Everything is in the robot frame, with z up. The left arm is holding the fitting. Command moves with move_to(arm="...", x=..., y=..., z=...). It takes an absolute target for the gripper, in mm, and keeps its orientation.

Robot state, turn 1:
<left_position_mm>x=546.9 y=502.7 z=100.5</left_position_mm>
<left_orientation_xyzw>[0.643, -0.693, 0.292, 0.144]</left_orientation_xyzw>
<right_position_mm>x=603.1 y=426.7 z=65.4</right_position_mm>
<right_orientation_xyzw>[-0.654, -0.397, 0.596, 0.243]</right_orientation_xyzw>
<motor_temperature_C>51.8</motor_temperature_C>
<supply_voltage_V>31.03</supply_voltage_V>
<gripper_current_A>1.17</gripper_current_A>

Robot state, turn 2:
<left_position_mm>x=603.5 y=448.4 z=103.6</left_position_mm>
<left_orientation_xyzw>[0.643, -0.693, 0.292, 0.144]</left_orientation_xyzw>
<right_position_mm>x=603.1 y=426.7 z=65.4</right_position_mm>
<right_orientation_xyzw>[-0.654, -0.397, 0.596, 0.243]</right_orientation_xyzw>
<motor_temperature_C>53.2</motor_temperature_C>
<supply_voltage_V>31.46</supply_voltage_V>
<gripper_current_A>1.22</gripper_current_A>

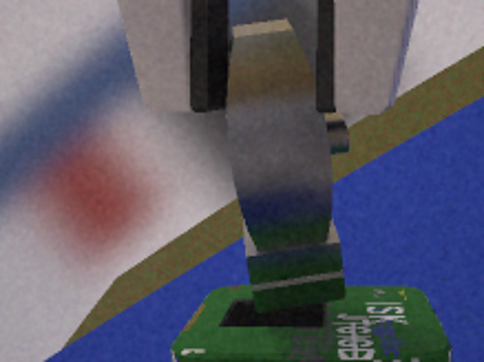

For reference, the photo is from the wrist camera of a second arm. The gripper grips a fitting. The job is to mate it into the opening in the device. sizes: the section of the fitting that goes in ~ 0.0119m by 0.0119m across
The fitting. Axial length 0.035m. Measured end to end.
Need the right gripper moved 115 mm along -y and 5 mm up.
move_to(arm="right", x=603.1, y=311.7, z=70.4)
